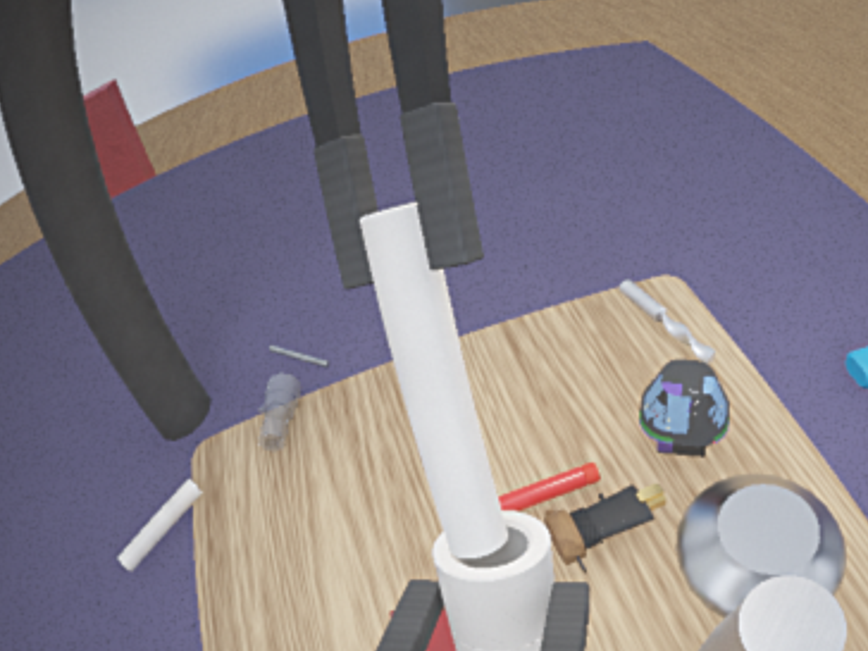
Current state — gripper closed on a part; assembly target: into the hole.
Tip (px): [478, 541]
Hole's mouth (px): [490, 542]
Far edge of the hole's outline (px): [487, 522]
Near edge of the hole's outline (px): [494, 564]
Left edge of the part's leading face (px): [450, 549]
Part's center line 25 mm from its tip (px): [450, 443]
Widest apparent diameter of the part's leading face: 60 px
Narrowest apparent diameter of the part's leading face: 28 px
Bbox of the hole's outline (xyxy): [454, 521, 528, 565]
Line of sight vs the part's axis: 61.9 deg
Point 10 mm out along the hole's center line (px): [485, 506]
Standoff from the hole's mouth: 1 mm
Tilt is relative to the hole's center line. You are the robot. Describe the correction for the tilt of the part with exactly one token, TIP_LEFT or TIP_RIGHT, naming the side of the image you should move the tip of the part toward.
TIP_LEFT
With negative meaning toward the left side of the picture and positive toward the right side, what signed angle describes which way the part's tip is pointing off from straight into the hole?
+6.1°
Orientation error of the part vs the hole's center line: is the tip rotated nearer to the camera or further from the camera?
Nearer
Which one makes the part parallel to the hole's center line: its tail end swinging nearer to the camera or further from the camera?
Nearer
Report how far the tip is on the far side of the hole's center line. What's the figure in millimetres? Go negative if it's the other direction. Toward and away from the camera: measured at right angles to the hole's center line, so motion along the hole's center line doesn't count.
-1
